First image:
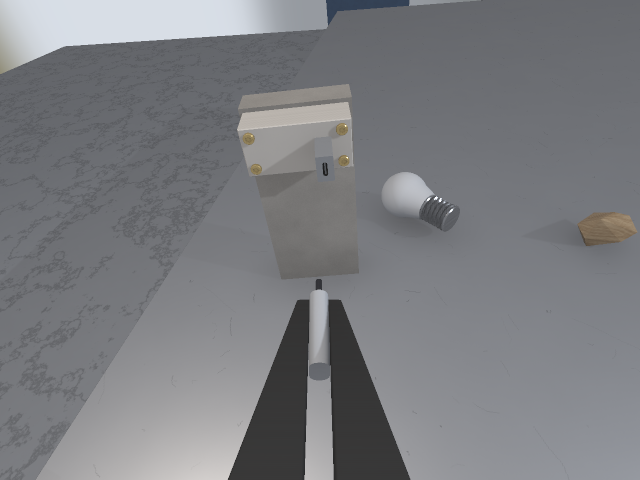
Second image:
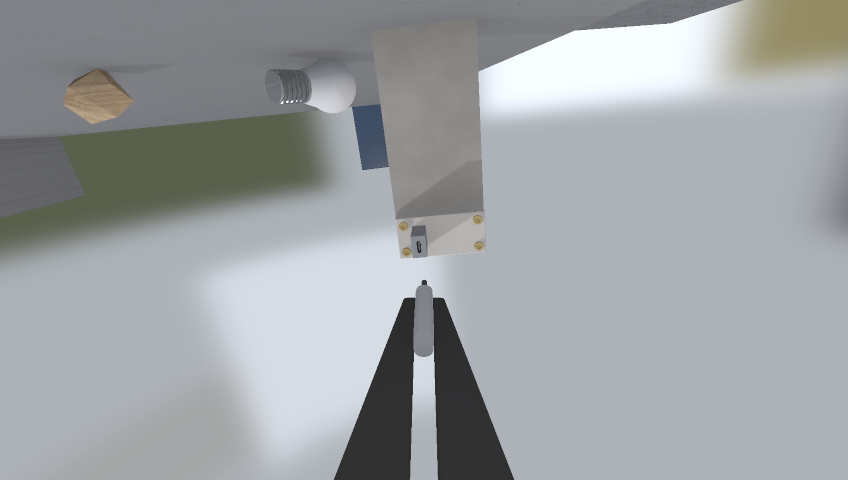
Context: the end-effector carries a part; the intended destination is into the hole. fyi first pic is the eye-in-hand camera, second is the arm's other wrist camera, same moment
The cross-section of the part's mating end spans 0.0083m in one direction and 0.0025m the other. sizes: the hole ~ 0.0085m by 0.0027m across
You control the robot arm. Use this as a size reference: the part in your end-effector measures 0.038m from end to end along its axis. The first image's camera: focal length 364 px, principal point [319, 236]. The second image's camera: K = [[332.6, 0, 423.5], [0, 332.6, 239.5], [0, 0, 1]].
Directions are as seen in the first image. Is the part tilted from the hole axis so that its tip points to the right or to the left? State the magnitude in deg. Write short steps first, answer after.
Tip at [318, 285]
30 mm back along its center line: [319, 351]
If it were straight, that would be at [320, 352]
The difference has a component of 1.0 px to the left
At about 2.92 px/mm, that's 1.0 / 2.92 = 0.3 mm
Its back end leans asin(0.3 / 30) = 1° that way, so its tip points to the right
Final answer: Right, 1°

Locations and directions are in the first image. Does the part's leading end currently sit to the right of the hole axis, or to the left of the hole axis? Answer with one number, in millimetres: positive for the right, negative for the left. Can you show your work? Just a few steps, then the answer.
Tip at [318, 285], hole at [325, 169]
Gap along the axis ≈ 72.5 mm
Pushed straight in, it lands at [316, 184]
Its miss has a component of 9.4 px to the left
Scale that way ≈ 1.84 px/mm
Offset = 9.4 / 1.84 = 5.1 mm
Final answer: -5.1

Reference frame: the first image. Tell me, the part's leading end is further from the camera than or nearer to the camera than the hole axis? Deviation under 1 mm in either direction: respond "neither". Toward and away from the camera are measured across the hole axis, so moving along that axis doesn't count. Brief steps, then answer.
The first image: tip at [318, 285], hole at [325, 169]
The second image: tip at [424, 287], hole at [419, 247]
Let g be the gap along the axis, d the offset away from the first image's camera, and s the offset to the right in the first image
s ≈ -5.1 mm
In the first image it looks 45.9 mm out along the axis: 0.52 g + 0.85 d + 0.02 s = 45.9
In the second image it looks 17.8 mm out along the axis: 0.37 g - 0.92 d + 0.12 s = 17.8
Solving: g = 73.1 mm, d = 9.4 mm
Final answer: Further
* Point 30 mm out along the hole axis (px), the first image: [327, 203]
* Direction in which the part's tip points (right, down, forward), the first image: [-0.01, -0.65, 0.76]
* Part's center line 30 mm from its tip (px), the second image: [423, 329]
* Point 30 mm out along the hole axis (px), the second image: [417, 266]
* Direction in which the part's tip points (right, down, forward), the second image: [0.01, -0.38, 0.93]
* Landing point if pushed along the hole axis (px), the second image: [426, 233]

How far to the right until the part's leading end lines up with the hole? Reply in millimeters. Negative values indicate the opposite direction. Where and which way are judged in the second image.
-4.2

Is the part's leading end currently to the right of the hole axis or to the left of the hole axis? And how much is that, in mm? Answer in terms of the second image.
Right, 4.2 mm

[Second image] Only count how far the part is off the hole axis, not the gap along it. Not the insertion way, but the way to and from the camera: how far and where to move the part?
9.9 mm farther from the camera
